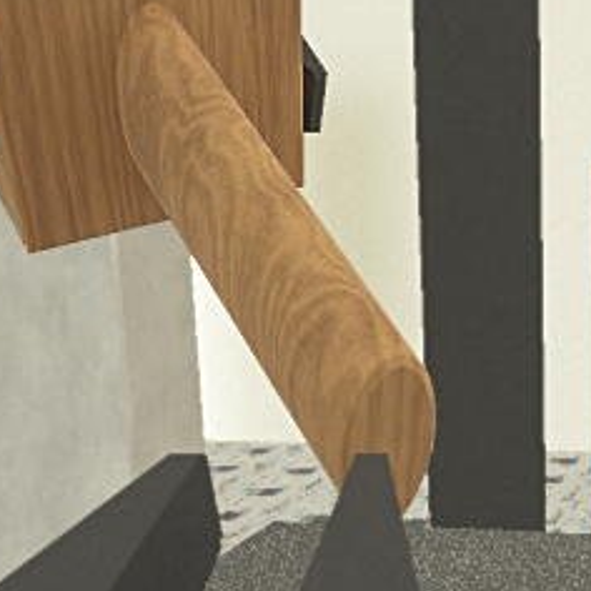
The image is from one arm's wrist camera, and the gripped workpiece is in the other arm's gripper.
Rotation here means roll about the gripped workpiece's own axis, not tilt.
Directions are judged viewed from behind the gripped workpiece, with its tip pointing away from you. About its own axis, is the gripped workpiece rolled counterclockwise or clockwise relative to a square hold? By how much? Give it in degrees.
16 degrees clockwise
